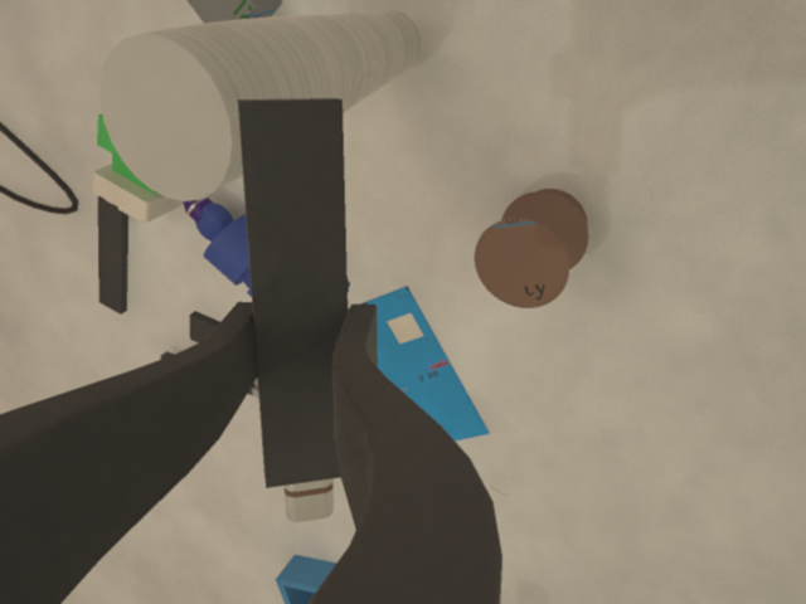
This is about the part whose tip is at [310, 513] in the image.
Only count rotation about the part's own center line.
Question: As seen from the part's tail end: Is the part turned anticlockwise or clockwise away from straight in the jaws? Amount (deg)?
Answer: Anticlockwise, 18°
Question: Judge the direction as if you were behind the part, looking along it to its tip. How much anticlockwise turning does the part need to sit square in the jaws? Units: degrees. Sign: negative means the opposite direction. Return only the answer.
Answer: -18
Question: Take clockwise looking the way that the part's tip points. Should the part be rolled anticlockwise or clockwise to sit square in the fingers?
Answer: Clockwise
